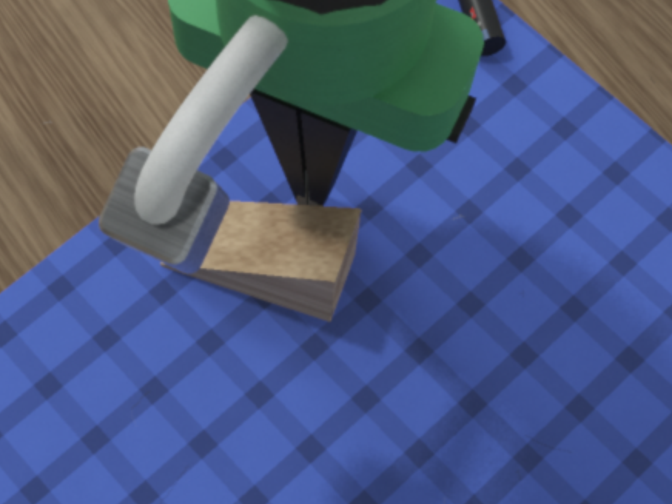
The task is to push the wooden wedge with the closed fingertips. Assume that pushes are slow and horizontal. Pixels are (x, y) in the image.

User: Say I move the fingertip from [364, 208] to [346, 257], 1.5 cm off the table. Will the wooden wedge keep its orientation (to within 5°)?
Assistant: No
